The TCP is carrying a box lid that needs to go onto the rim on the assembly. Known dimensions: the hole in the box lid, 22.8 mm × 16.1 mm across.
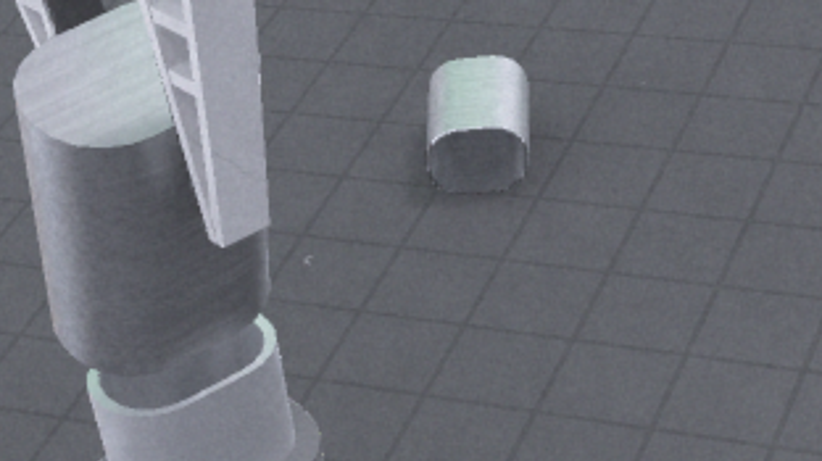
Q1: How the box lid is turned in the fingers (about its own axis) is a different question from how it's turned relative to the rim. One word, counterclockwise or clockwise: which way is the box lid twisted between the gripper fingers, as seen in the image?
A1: counterclockwise
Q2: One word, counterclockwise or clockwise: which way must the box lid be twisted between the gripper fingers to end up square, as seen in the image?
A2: clockwise
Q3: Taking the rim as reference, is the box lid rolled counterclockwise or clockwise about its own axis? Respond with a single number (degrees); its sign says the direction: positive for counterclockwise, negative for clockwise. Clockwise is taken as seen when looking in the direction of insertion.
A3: 2
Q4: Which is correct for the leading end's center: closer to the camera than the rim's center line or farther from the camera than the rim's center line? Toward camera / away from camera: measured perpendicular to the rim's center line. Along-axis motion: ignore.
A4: farther
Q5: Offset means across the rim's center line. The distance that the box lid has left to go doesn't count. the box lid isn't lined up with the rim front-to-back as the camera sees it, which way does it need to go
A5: forward, toward the camera
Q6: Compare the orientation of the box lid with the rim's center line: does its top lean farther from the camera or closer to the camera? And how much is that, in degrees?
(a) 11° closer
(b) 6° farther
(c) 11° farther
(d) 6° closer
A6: a
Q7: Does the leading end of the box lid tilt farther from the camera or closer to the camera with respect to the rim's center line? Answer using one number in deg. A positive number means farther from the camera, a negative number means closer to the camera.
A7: 11
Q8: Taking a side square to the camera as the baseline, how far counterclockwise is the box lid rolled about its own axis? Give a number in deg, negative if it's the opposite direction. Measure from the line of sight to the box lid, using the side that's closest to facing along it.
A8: 29
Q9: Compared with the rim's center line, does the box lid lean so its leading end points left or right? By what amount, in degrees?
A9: 5° left
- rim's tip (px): (181, 358)
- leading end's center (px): (161, 302)
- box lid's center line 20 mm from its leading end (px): (147, 166)
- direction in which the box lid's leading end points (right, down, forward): [0.01, 0.57, 0.82]
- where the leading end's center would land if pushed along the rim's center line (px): (172, 346)
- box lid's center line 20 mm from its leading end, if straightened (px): (123, 148)
